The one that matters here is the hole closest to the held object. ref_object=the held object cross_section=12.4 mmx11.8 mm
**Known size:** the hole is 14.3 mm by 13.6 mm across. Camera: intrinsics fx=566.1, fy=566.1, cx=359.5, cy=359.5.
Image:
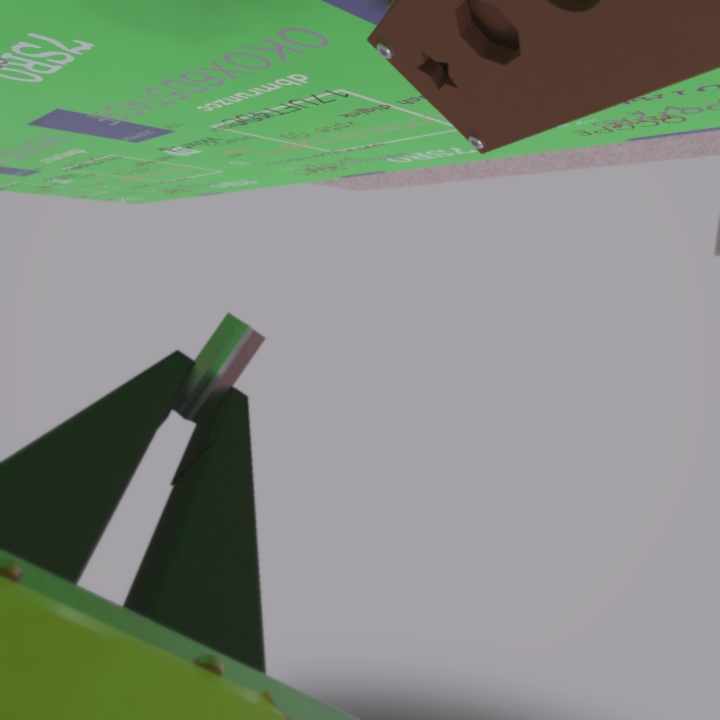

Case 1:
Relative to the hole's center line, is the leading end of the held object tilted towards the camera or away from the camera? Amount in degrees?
Away, 6°

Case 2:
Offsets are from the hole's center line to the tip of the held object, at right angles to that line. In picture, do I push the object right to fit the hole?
Yes

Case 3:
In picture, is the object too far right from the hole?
No

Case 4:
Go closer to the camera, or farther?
Closer.

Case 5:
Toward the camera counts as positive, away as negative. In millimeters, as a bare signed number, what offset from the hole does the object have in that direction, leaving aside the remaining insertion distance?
-6.3

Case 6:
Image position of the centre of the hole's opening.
(436,72)

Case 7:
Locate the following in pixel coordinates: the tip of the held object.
(246,325)

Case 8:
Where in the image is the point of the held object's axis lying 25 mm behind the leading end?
(193,400)

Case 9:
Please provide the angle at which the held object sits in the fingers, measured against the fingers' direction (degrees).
58°

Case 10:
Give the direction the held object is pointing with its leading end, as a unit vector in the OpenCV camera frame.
[0.55, -0.83, 0.12]

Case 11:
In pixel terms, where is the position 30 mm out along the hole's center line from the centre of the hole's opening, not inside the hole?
(371,160)

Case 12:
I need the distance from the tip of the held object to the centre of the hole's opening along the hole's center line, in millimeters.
85.5 mm

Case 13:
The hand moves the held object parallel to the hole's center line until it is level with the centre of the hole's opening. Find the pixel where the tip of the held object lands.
(427,79)
